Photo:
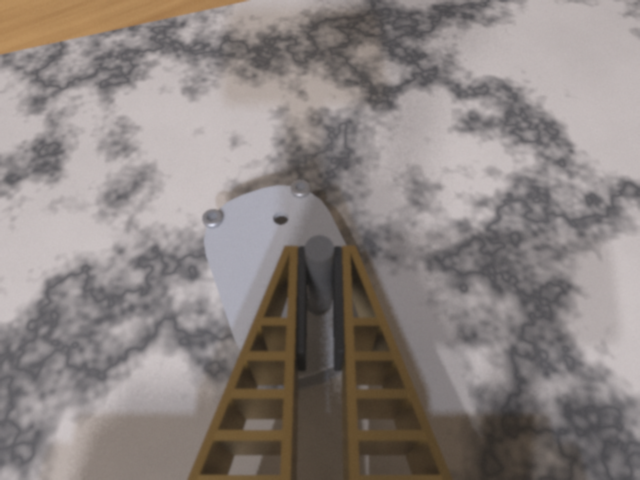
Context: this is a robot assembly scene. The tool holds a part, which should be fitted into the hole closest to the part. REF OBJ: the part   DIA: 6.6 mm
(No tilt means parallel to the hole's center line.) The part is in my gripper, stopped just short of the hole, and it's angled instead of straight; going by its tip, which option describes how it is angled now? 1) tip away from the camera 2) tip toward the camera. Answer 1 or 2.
1
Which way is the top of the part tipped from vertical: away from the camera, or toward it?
toward
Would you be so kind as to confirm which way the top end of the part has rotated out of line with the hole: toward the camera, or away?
Toward
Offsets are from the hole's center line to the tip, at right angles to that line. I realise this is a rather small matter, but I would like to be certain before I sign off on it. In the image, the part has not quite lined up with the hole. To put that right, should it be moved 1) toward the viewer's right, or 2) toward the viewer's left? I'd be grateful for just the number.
2
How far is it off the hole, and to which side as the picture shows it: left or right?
0.8 mm to the right
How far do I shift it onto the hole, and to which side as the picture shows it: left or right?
0.8 mm to the left
